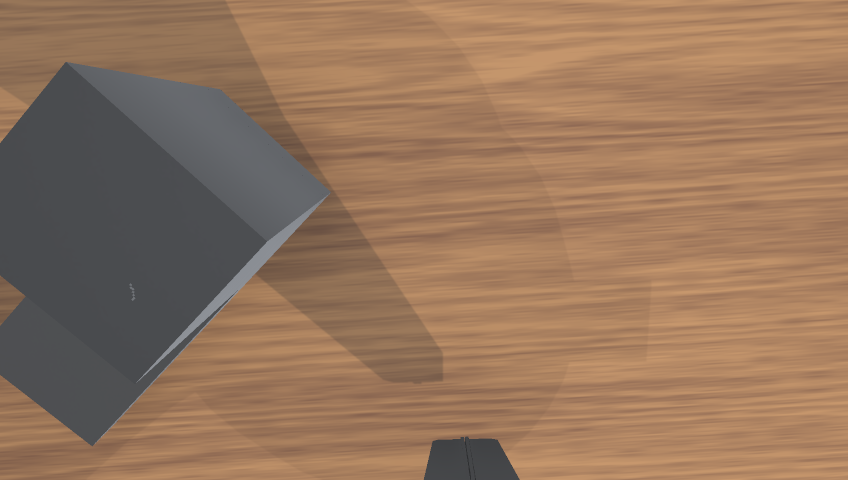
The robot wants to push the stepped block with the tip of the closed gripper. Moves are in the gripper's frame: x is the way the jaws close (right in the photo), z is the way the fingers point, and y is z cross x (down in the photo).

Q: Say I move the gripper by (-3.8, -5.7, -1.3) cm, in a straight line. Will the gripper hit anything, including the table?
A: Yes.

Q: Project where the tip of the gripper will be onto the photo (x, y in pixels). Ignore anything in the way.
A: (286, 239)
